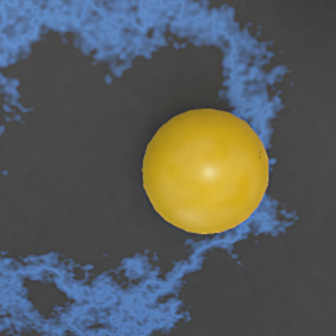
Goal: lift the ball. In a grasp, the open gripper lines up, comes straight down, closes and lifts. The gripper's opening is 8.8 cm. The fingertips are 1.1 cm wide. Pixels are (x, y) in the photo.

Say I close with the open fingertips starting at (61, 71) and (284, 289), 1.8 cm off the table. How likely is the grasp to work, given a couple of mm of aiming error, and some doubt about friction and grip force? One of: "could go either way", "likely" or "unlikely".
could go either way
